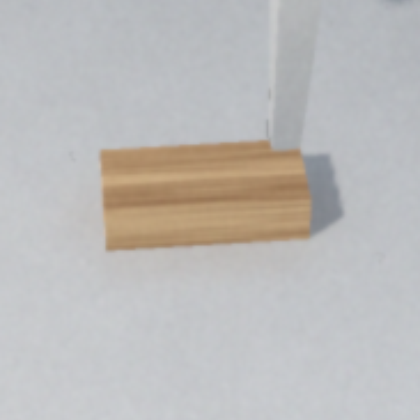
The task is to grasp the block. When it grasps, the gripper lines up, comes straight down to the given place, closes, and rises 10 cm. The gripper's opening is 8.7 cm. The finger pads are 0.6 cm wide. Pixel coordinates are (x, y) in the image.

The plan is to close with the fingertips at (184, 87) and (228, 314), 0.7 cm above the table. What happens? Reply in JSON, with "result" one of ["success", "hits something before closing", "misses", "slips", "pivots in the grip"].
{"result": "success"}
